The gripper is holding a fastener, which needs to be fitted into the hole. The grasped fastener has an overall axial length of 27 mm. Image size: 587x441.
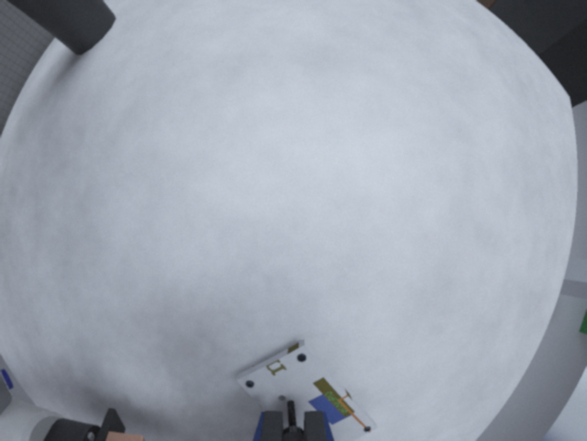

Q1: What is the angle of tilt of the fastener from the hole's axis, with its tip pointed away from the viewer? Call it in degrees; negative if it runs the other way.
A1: +2
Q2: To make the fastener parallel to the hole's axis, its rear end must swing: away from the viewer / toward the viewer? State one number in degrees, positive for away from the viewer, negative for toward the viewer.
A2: +2
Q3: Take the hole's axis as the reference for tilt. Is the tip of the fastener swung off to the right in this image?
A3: No.
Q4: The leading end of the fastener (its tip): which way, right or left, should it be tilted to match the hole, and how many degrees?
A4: Right, 3°
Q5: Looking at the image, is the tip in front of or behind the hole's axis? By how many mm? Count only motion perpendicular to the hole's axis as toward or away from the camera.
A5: 3 mm in front
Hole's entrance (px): (281, 398)
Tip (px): (290, 402)
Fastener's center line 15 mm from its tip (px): (292, 420)
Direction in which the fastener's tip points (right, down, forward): [-0.05, 0.07, 1.00]
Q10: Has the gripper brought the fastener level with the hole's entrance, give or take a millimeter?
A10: No
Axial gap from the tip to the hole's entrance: 7 mm
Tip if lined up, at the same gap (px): (281, 406)
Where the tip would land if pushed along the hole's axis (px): (290, 394)
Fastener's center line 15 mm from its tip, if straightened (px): (290, 421)
